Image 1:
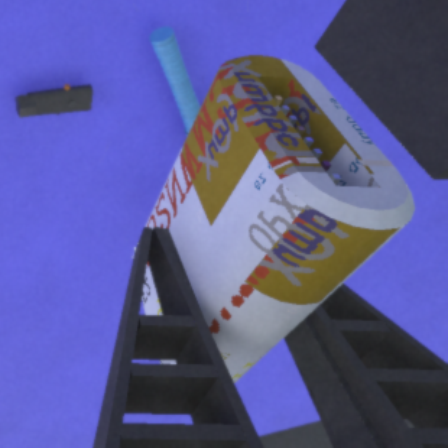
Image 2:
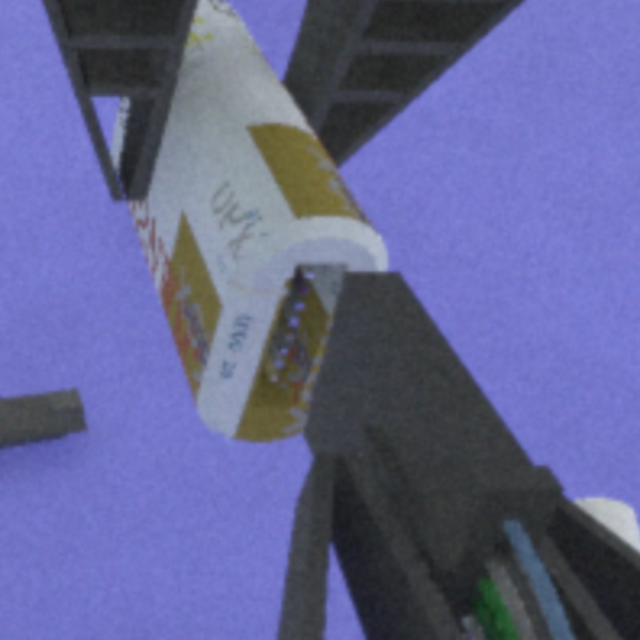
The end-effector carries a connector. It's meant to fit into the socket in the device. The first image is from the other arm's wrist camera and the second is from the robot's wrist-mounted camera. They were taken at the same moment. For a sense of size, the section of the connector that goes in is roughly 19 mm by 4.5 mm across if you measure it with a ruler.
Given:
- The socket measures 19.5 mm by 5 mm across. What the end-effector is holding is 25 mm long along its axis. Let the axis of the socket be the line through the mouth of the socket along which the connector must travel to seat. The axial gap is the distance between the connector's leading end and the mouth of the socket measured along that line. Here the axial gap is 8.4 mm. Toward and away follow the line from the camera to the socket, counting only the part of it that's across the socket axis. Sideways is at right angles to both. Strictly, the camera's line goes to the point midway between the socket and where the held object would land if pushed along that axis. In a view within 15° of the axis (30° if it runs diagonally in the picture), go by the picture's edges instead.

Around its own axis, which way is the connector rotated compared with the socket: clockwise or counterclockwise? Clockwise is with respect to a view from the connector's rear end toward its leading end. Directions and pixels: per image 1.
Counterclockwise
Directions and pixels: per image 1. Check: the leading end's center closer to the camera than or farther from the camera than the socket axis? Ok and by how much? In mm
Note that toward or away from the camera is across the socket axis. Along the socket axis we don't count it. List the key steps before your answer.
Image 1: leading end at (384, 106), socket at (311, 124)
Image 2: leading end at (346, 355), socket at (296, 339)
Let g be the gap along the axis, d the offset away from image 1's camera, and s the offset to the right in image 1
s ≈ 4.5 mm
In image 1 it looks 4.8 mm out along the axis: 0.85 g + 0.53 d - 0.02 s = 4.8
In image 2 it looks 3.3 mm across the axis (right is positive): -0.98 d - 0.2 s = 3.3
Solving: g = 8.4 mm, d = -4.3 mm
Answer: Closer, 4.3 mm
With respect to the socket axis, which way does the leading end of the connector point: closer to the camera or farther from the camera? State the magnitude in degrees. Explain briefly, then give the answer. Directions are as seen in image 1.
If it were straight, the connector would be seen about 62° from end-on
It's seen about 61° from end-on
Its rear end leans 62 - 61 = 1° closer to the camera, so its leading end points farther from the camera
Answer: Farther, 1°
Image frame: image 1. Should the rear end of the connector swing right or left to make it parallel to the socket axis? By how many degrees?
Left, 3°
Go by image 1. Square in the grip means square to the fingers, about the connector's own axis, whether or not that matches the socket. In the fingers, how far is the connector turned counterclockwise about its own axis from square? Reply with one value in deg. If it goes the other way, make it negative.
3
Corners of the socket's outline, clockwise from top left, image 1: (257, 76), (292, 77), (381, 187), (336, 185)
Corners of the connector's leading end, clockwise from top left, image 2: (343, 269), (397, 268), (349, 432), (301, 432)
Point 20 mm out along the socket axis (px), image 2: (376, 507)
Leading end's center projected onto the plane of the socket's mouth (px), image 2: (313, 292)
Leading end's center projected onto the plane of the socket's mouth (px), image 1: (339, 162)
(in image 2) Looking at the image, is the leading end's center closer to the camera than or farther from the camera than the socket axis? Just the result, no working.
Closer
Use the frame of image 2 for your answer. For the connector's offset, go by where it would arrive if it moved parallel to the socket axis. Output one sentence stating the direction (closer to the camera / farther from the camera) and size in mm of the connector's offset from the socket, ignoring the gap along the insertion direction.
The connector is 5.2 mm closer to the camera.
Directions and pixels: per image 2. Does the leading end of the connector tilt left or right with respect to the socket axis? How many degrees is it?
Left, 1°
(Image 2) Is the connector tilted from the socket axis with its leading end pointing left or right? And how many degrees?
Left, 1°
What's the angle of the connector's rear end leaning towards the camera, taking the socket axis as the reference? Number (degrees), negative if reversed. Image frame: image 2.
3
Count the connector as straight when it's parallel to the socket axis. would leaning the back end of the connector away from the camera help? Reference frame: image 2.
yes
